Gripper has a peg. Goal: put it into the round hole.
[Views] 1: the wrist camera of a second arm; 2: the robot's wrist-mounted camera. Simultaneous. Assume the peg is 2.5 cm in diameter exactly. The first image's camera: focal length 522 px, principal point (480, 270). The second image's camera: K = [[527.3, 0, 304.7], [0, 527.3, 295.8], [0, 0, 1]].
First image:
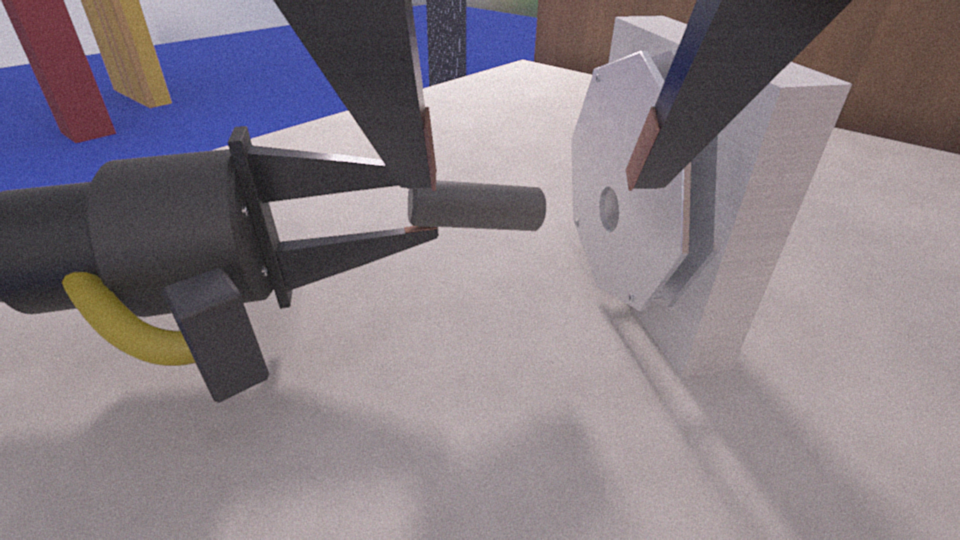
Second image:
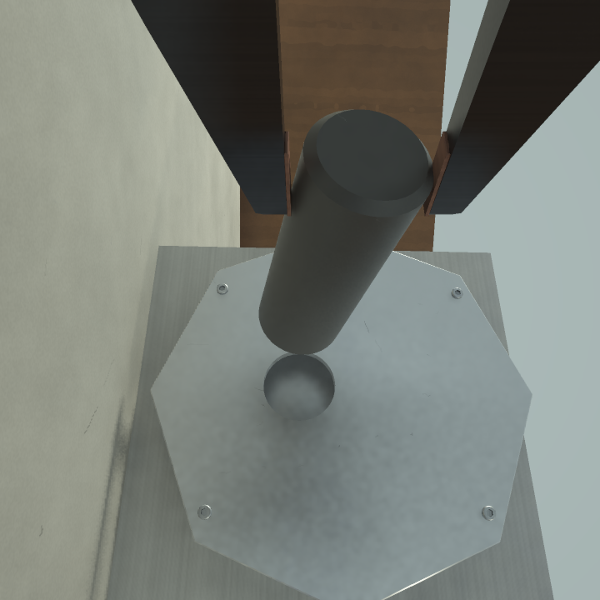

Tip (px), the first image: (539, 209)
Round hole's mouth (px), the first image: (608, 209)
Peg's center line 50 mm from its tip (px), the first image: (452, 204)
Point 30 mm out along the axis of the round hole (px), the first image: (558, 214)
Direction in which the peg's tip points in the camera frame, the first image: [0.96, 0.02, 0.27]
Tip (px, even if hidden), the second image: (299, 317)
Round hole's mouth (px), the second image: (299, 384)
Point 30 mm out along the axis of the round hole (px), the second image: (302, 355)
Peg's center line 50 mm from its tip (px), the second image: (340, 225)
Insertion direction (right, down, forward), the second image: [-0.04, 0.45, 0.89]
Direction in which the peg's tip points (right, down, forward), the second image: [-0.19, 0.44, 0.88]
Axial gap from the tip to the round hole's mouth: 37.8 mm
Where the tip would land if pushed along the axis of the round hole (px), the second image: (295, 360)
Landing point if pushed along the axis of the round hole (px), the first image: (601, 203)
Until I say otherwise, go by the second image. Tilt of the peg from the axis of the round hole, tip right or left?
Left
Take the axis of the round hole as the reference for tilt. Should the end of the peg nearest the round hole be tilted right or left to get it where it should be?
right
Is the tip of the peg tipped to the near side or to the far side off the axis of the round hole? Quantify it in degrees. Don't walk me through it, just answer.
Near side, 0.9°
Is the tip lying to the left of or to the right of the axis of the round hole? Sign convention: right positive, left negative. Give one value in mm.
-2.0
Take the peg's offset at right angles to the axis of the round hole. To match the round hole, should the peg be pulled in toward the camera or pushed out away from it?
Pulled in
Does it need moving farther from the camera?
No.
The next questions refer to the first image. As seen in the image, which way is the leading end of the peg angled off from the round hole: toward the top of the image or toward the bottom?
bottom
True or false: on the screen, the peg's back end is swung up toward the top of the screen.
True
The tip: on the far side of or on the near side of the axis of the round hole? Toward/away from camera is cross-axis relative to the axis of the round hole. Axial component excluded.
Far side
